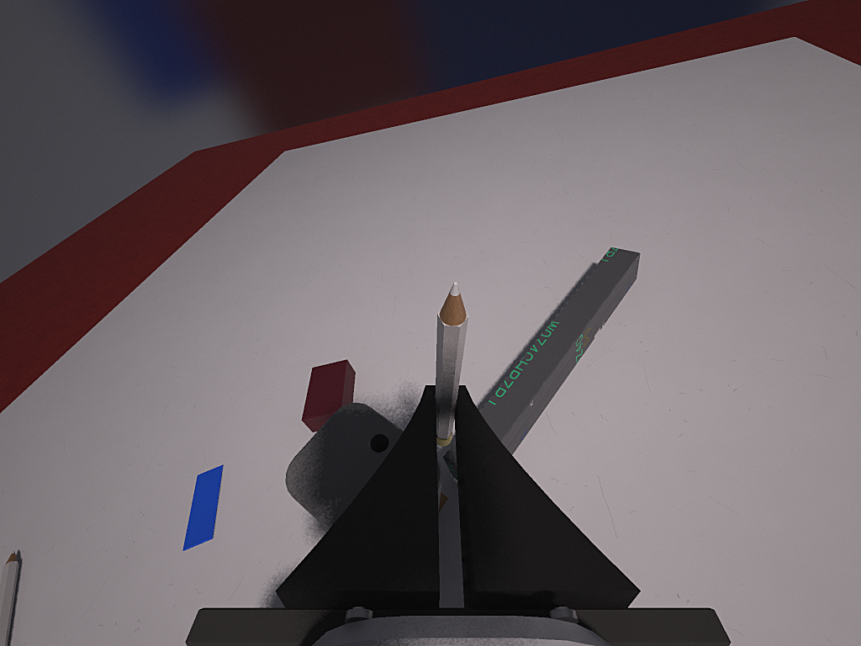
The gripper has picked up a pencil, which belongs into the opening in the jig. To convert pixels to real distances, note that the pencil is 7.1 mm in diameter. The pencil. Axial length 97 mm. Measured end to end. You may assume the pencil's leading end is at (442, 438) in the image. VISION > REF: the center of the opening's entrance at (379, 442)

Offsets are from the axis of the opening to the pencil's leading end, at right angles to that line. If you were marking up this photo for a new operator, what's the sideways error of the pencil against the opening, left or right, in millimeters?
Right, 26.2 mm
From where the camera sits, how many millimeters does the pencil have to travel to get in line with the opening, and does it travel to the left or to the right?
26.2 mm, to the left
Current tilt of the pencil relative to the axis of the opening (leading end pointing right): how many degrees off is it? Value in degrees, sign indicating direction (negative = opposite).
0
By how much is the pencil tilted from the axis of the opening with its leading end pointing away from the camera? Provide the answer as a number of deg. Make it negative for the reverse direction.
0
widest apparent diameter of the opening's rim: 19 px
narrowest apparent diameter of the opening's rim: 18 px
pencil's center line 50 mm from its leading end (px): (447, 385)
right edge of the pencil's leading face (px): (448, 437)
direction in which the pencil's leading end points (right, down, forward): [0.00, 0.58, 0.82]
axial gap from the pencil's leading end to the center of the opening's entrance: 1.9 mm
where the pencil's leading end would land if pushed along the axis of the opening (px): (442, 440)
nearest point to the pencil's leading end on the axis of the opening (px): (378, 441)
